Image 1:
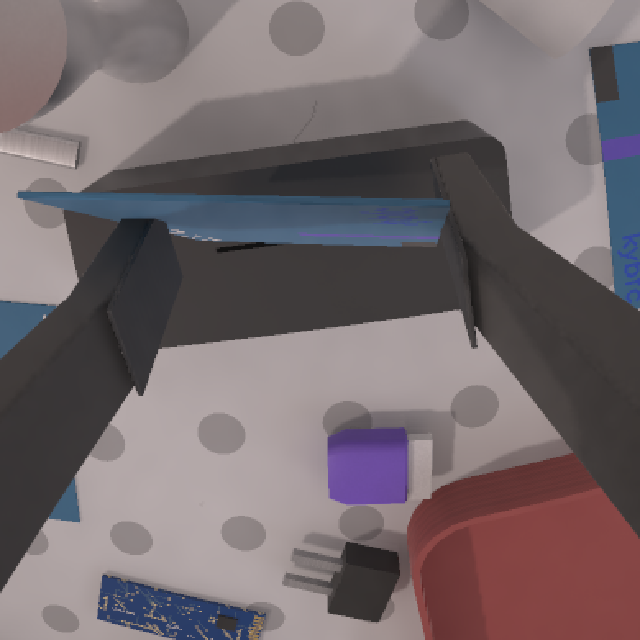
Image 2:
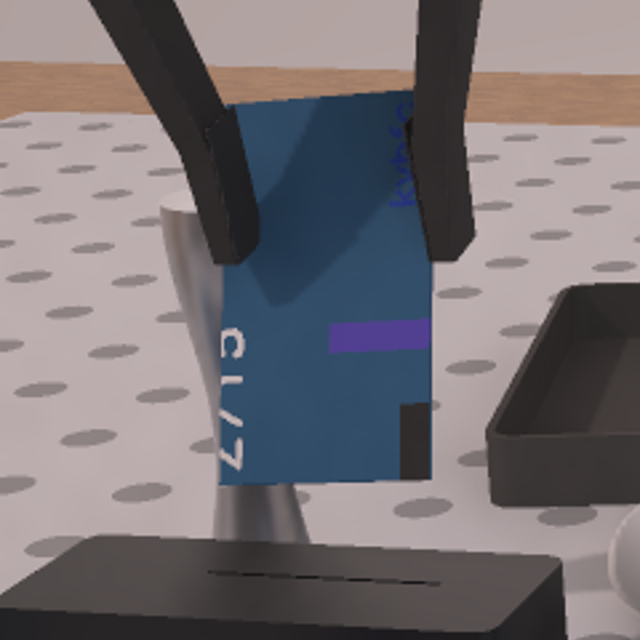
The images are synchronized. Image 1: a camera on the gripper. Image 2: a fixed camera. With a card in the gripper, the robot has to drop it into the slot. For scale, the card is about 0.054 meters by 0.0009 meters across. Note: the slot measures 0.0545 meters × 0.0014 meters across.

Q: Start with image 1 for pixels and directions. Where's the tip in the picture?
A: (316, 242)

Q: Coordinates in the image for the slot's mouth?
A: (321, 236)

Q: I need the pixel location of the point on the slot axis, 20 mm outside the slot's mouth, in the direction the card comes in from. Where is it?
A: (319, 259)

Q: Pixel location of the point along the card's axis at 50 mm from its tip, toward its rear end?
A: (274, 223)

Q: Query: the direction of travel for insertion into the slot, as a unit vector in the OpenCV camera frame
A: [-0.02, -0.22, 0.98]

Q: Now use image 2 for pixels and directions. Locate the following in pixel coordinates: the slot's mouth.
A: (323, 578)

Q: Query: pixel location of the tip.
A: (323, 483)

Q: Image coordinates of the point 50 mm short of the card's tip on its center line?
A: (326, 256)

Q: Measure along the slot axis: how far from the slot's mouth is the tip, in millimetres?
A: 20.5 mm

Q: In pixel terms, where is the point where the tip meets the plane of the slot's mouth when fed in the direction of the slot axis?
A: (331, 570)

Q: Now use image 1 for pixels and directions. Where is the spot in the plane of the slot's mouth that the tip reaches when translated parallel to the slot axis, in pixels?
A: (317, 220)

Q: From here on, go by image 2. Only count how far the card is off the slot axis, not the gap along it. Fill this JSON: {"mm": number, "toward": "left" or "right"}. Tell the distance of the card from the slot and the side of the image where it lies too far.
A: {"mm": 1.8, "toward": "right"}

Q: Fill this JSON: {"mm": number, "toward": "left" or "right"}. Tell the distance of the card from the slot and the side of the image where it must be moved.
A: {"mm": 1.8, "toward": "left"}

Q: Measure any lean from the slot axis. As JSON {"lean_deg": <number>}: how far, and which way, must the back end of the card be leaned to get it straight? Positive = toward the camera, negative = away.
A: {"lean_deg": 19}

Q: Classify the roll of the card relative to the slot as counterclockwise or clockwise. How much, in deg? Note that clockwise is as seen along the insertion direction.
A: Clockwise, 9 degrees

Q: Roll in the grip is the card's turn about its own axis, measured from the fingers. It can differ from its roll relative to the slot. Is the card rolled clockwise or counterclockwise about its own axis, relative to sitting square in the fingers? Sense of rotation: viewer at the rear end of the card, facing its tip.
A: Clockwise

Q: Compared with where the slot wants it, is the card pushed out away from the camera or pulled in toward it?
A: Pushed out

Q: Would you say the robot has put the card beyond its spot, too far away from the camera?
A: Yes

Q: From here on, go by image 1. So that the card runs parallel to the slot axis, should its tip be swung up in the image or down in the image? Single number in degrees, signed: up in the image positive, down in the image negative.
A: 19

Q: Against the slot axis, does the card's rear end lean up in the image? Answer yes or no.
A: Yes

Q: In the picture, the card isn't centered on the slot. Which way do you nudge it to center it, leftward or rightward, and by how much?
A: Rightward, 0.7 mm

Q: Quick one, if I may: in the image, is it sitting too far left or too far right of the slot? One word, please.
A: left
